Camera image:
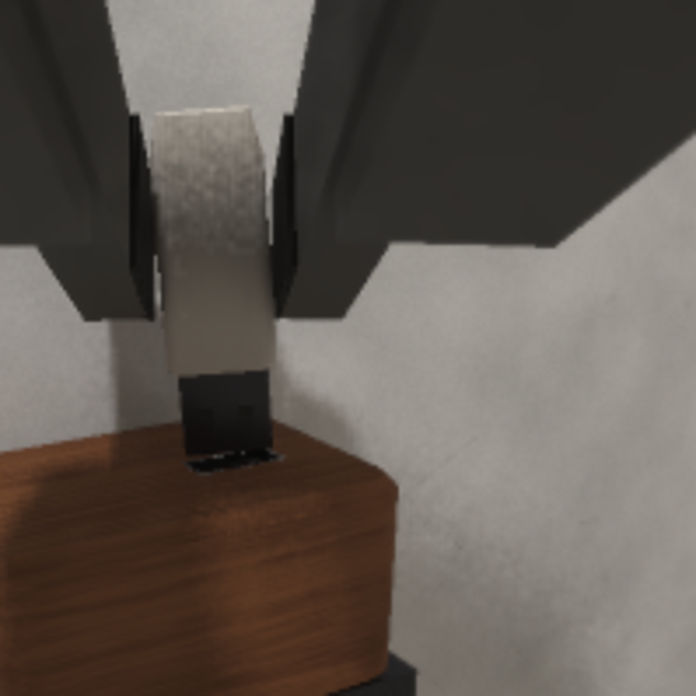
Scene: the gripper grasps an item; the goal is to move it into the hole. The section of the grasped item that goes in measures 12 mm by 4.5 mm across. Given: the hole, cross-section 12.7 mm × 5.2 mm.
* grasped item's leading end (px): (229, 447)
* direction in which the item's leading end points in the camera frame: [0.08, 0.91, 0.40]

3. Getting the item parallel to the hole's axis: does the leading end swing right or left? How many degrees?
left, 4 degrees

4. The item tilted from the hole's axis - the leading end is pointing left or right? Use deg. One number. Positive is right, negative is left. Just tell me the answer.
4

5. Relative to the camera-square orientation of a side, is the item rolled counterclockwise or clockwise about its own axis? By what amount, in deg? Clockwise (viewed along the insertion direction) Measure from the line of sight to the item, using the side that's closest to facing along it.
clockwise, 1 degree
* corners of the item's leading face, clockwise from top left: (185, 445), (272, 439), (273, 450), (185, 456)

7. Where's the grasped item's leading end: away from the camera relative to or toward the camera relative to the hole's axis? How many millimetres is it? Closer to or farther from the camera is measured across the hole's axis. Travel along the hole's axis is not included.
away, 1 mm

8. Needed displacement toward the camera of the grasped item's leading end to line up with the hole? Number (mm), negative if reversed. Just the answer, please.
1

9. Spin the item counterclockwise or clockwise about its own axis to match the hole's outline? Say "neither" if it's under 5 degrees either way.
counterclockwise

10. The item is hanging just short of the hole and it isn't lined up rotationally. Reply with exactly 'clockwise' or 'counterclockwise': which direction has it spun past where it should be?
clockwise

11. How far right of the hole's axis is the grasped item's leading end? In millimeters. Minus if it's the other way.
-1

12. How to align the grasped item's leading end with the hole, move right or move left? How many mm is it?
right, 1 mm
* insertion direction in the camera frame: [0.01, 0.93, 0.37]
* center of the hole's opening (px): (234, 460)
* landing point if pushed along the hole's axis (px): (229, 459)
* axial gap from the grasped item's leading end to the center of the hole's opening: 2 mm
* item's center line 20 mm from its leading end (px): (217, 305)
